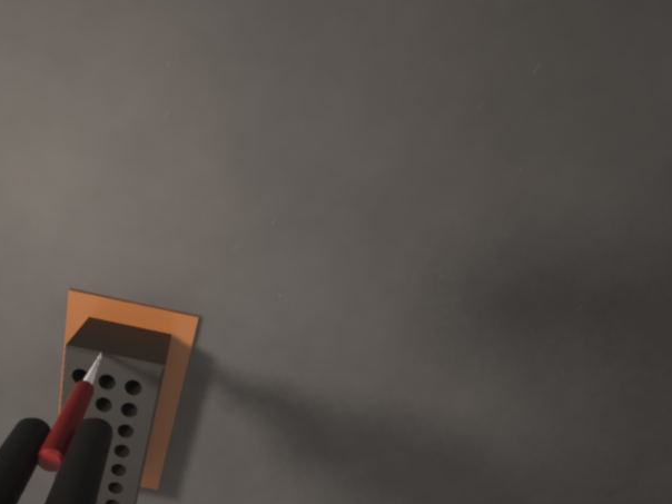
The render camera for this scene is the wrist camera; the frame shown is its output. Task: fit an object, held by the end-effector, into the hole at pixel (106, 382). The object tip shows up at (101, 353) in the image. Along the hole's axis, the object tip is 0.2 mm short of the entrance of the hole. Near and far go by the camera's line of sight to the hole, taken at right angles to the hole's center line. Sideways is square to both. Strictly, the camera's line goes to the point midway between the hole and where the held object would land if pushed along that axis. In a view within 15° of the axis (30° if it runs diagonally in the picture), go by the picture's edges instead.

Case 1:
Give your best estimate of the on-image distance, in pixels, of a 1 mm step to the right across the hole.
1.6
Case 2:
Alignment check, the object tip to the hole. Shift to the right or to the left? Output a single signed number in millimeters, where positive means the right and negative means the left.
10.7
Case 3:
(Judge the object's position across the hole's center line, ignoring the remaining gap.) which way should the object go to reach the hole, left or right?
right
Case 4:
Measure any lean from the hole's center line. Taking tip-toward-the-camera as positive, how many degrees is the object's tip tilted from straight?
-4.8 degrees
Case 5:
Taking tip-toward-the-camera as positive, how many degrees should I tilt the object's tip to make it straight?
4.8 degrees
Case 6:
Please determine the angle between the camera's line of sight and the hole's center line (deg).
29.9
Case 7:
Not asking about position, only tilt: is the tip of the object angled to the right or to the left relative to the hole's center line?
Left
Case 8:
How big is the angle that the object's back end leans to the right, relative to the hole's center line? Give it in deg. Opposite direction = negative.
1.9
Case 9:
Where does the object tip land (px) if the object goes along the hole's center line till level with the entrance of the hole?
(101, 353)
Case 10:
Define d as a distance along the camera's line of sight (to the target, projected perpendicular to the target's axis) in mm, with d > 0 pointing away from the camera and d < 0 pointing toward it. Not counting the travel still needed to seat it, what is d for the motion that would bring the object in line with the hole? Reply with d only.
16.0
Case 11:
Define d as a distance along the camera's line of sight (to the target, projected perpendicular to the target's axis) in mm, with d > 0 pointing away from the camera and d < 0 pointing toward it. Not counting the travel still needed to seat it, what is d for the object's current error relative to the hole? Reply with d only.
-16.0
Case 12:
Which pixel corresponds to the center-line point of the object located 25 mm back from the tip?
(94, 369)
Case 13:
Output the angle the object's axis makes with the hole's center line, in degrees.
5.2
